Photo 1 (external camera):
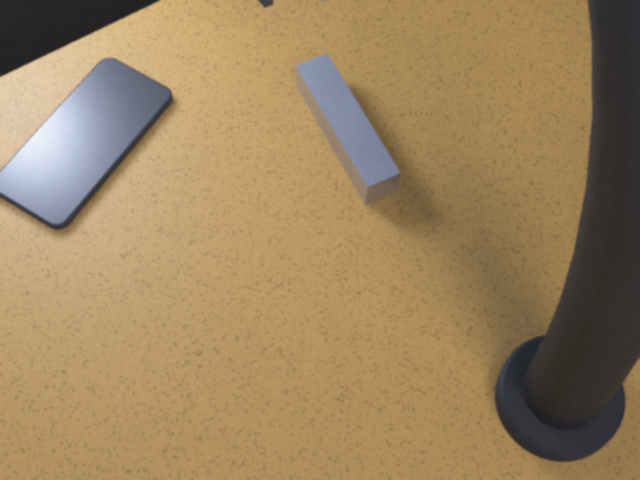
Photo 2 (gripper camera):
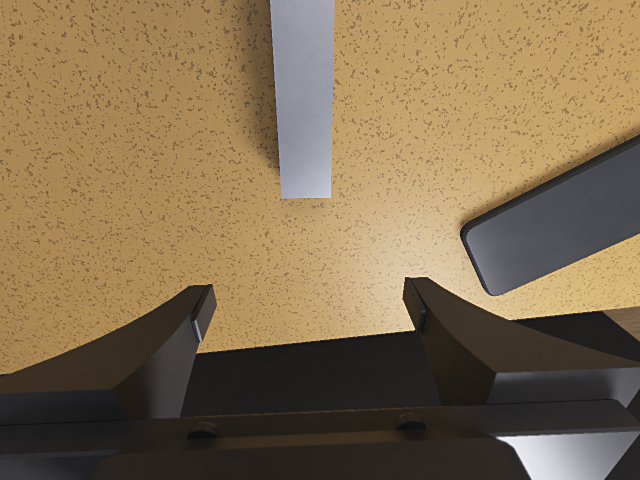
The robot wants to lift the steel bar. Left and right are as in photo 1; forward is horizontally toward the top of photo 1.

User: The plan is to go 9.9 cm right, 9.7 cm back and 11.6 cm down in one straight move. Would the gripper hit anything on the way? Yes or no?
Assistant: Yes
